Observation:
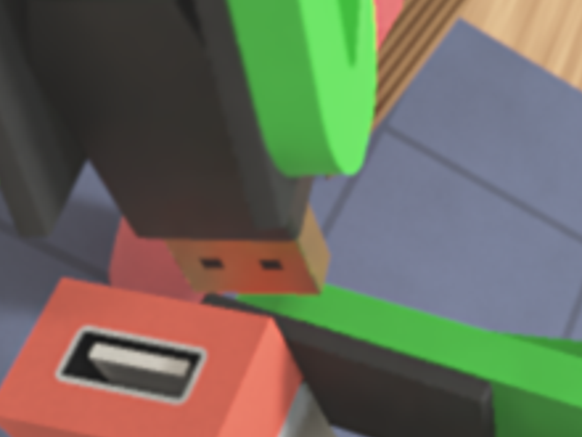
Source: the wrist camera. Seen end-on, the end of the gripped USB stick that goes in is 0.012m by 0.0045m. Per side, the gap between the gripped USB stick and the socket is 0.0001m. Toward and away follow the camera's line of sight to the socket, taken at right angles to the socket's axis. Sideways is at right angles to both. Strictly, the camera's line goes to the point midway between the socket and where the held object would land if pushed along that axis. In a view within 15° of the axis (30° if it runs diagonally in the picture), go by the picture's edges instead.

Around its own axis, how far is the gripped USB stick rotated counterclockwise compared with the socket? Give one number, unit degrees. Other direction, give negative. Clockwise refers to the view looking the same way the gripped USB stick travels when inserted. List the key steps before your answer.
Across its tip, its midline runs from (199, 272) to (326, 275)
Matched to the socket, that would run from (203, 262) to (323, 285)
So it's rolled about 10° counterclockwise
So: 10

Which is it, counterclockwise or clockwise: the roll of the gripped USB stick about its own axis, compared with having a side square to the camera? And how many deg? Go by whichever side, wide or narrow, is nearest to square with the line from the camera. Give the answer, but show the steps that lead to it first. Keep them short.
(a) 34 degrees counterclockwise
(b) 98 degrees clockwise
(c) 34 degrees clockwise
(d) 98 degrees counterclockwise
Across its tip, its midline runs from (199, 272) to (326, 275)
Square to the camera, that would run from (201, 304) to (322, 243)
So it's rolled about 34° clockwise
So: c

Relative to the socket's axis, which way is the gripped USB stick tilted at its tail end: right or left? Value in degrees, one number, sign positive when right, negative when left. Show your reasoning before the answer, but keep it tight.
Tip at (263, 273)
30 mm back along its center line: (163, 76)
If it were straight, that would be at (158, 78)
The difference has a component of 5.8 px right
At about 13.98 px/mm, that's 5.8 / 13.98 = 0.4 mm
Its tail end leans asin(0.4 / 30) = 1° that way, so its tip points left
So: 1
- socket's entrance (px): (131, 364)
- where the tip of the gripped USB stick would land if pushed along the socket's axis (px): (277, 301)
